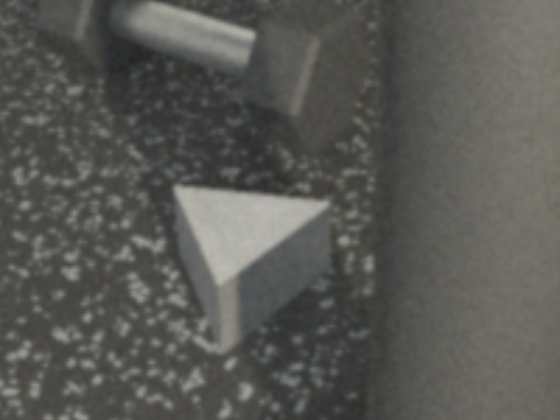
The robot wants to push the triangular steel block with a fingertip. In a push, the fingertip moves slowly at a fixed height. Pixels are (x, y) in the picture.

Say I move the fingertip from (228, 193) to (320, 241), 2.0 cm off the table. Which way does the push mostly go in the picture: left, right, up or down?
right

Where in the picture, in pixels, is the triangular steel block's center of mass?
(242, 256)

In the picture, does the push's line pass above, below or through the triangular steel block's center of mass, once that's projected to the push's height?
Above it

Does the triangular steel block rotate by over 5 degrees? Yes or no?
Yes
